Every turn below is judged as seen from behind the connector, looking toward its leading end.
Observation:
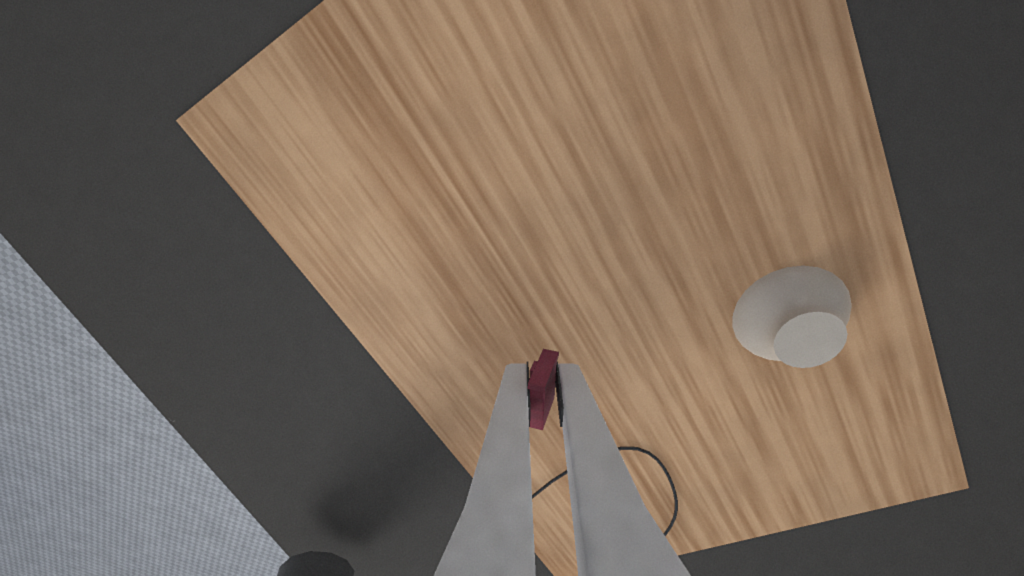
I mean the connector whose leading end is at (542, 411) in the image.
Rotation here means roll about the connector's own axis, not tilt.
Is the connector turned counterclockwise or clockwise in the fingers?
clockwise
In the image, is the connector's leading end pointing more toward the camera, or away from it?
away
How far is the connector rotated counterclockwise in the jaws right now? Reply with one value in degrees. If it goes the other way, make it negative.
-18
